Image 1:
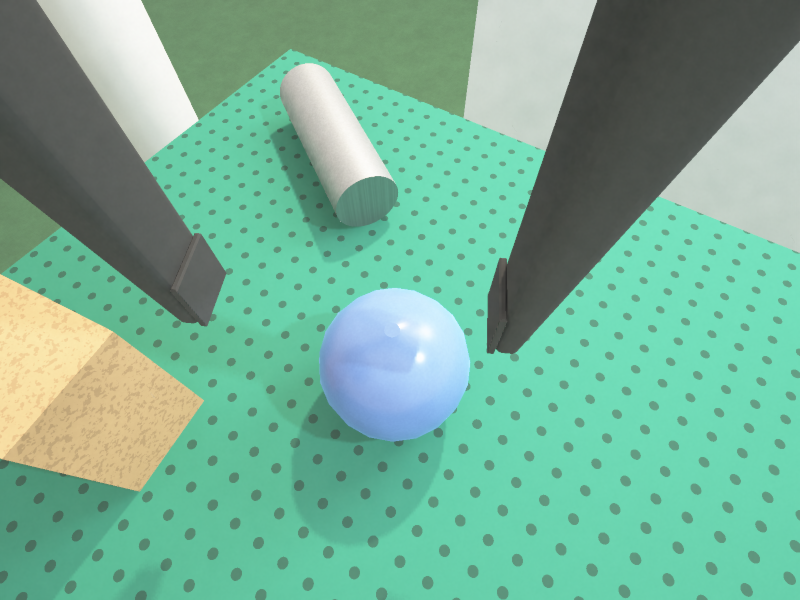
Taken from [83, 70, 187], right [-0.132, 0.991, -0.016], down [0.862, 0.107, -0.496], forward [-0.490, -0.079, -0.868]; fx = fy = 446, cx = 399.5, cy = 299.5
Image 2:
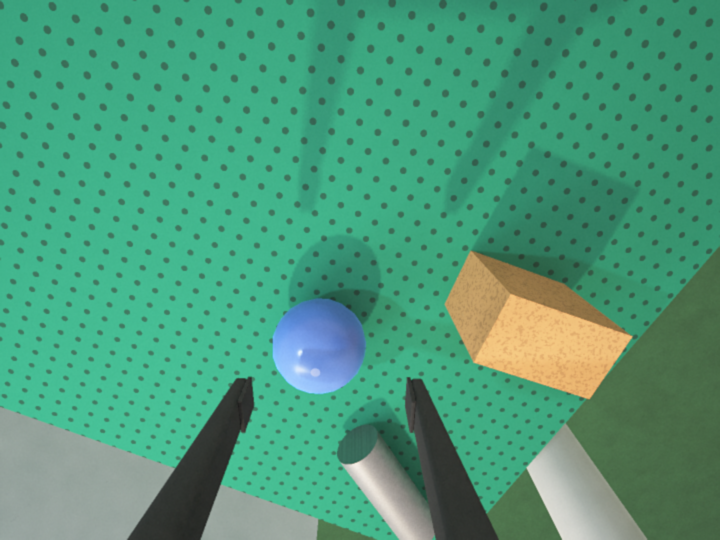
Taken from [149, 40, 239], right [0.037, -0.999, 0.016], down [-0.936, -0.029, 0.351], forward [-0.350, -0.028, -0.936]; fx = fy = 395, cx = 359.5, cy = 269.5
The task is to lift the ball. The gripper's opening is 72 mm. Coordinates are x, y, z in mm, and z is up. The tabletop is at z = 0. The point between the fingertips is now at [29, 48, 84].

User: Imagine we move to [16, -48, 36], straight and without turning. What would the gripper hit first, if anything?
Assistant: The box
